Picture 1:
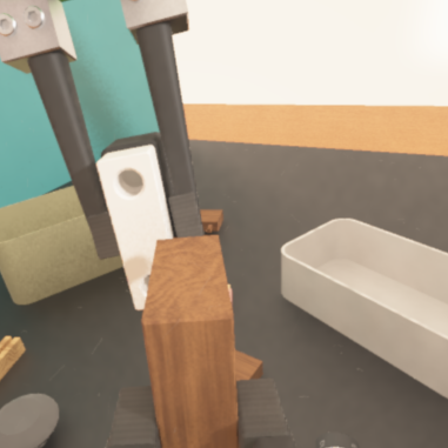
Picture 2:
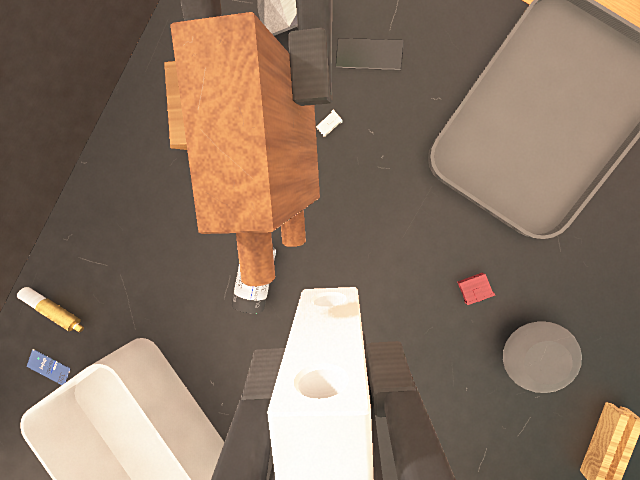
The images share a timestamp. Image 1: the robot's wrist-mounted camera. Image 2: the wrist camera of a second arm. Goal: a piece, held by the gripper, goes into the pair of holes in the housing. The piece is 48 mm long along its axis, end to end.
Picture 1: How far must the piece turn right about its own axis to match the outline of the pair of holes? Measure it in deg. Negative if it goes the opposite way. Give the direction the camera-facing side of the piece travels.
-6
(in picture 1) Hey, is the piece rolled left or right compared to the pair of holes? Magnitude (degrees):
right, 6 deg
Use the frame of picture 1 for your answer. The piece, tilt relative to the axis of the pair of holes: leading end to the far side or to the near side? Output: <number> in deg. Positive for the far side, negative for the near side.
-1
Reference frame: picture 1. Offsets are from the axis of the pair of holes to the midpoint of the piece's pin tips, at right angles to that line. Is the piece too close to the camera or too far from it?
Too far
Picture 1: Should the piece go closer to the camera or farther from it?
Closer
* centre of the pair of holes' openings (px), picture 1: [142, 237]
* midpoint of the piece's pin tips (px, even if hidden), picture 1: [194, 302]
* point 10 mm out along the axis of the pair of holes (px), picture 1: [138, 250]
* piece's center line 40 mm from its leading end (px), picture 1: [197, 405]
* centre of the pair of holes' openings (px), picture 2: [325, 330]
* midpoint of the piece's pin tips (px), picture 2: [279, 259]
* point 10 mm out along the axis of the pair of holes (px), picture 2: [322, 286]
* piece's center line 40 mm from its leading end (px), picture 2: [265, 96]
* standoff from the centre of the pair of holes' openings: 10.4 mm
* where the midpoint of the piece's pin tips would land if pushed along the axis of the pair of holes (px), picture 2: [283, 297]
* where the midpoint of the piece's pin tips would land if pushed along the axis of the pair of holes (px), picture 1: [194, 286]
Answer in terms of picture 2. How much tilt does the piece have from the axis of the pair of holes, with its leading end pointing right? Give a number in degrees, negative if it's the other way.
-1
